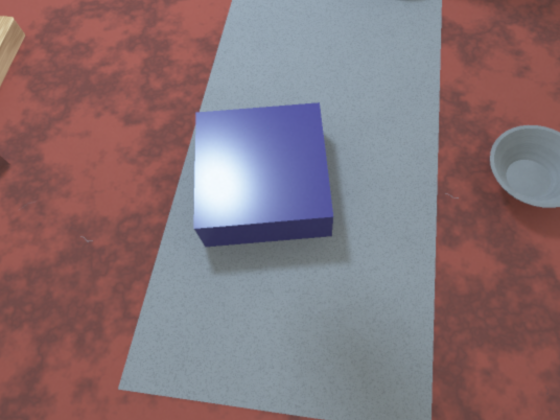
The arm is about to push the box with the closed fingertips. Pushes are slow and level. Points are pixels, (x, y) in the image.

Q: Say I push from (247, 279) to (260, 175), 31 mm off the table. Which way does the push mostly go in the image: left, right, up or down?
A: up

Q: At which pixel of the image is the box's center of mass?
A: (263, 173)

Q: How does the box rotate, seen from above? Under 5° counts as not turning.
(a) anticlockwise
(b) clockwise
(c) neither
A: c
